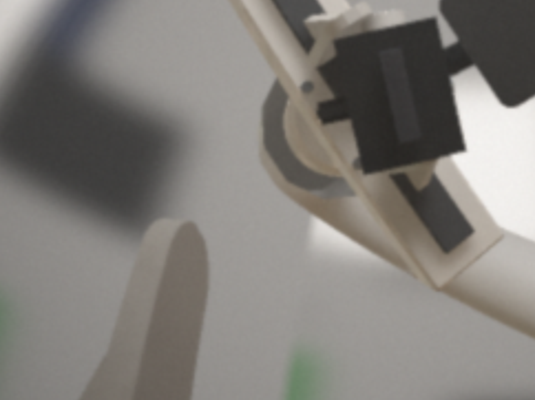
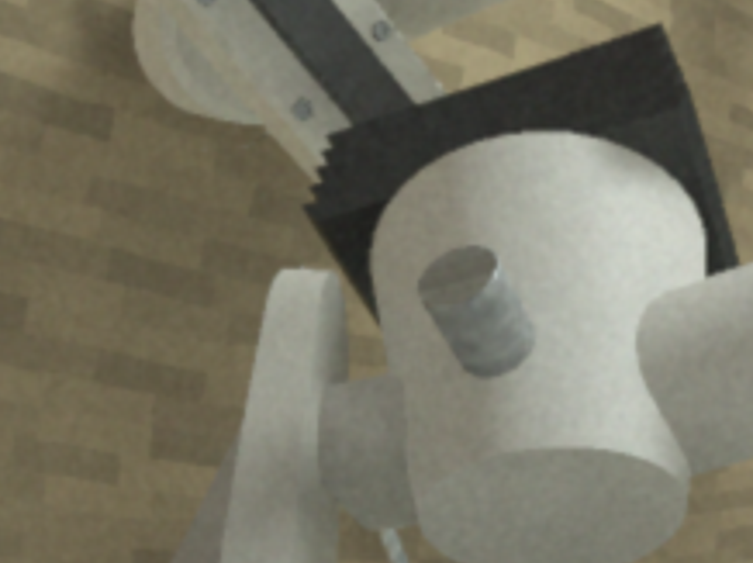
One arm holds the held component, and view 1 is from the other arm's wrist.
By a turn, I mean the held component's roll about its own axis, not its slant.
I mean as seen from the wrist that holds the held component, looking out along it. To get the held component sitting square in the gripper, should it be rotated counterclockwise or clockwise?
clockwise
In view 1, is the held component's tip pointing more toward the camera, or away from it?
toward
